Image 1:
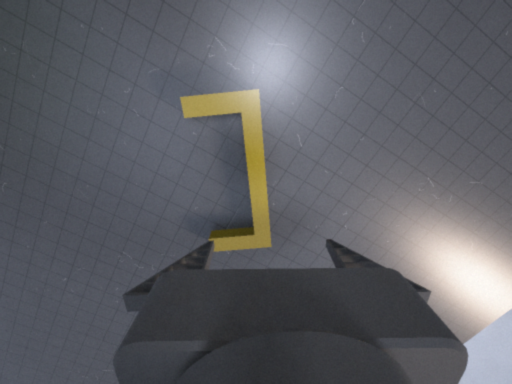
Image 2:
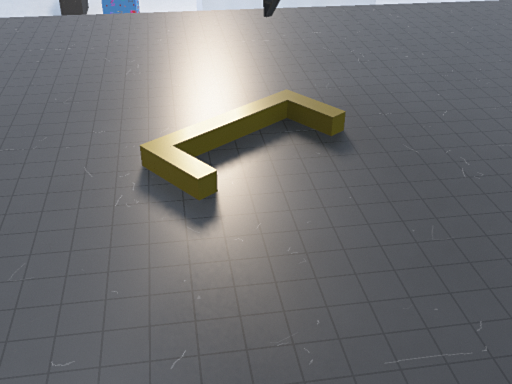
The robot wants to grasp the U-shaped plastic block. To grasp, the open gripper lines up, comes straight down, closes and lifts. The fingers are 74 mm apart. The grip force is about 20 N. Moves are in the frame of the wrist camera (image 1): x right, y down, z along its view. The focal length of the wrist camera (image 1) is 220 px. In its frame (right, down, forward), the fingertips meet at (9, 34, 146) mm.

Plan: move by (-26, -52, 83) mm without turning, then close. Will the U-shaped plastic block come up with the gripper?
Yes.
